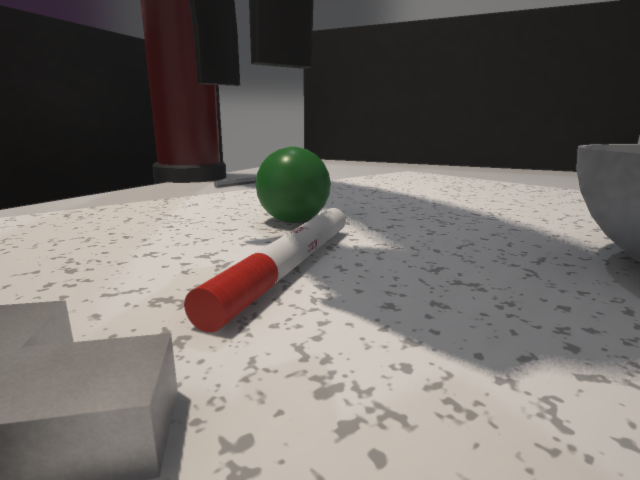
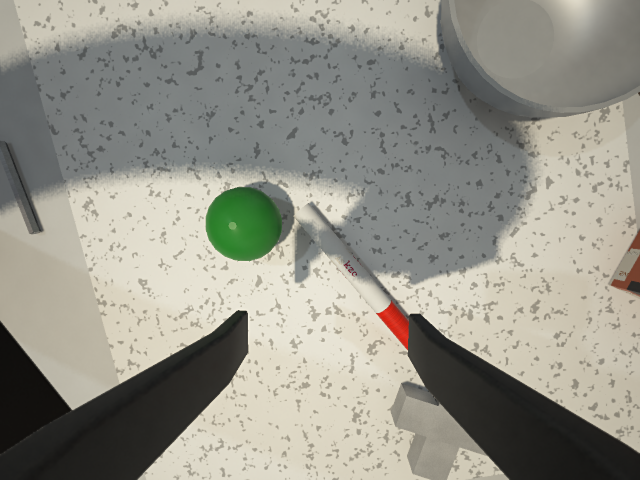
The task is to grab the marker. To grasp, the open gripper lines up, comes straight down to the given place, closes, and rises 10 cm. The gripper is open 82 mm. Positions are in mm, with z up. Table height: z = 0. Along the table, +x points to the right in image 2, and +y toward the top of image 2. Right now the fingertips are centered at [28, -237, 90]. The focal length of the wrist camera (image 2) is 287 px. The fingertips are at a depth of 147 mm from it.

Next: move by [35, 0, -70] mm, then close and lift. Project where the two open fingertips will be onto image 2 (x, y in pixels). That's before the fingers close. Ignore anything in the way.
[319, 295] and [429, 297]

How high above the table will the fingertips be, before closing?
20 mm

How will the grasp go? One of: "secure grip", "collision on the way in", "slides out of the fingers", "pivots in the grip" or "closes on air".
closes on air
